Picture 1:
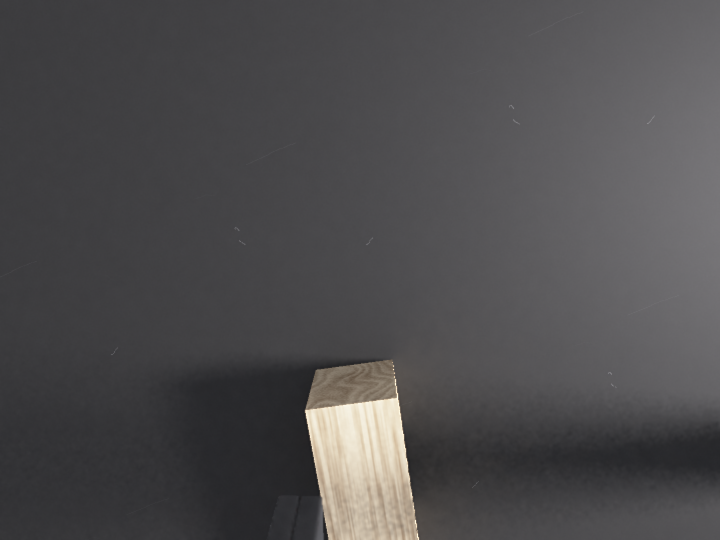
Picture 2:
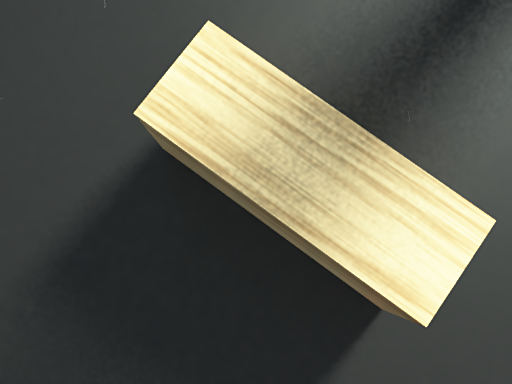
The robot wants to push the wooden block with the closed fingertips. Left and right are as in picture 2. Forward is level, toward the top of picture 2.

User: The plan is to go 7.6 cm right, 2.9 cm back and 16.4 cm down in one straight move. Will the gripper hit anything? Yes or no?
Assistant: Yes
